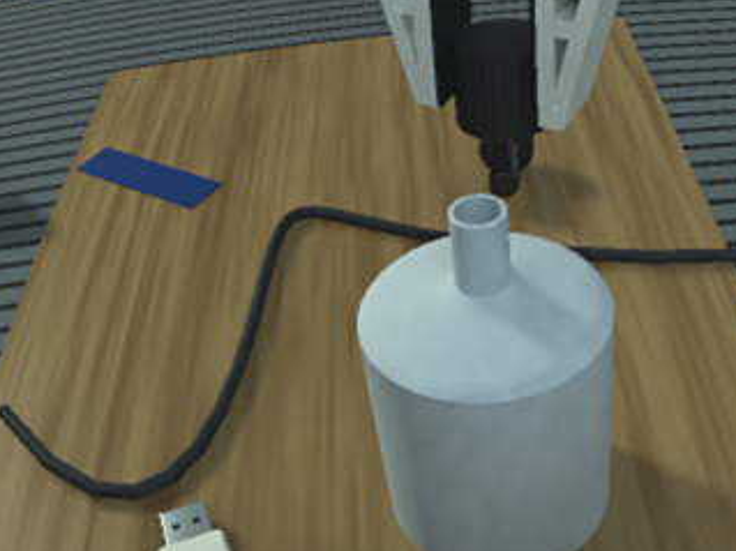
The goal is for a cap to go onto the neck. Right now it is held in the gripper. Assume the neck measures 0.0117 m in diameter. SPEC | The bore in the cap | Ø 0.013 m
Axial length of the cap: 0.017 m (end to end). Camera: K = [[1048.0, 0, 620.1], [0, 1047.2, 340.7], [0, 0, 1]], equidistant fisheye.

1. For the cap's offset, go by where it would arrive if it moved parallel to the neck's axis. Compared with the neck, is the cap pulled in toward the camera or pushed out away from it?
Pushed out
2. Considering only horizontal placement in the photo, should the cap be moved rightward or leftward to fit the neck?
It should be moved leftward.
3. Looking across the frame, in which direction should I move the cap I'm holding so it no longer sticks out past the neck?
To the left.
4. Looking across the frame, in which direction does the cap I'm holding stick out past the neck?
To the right.
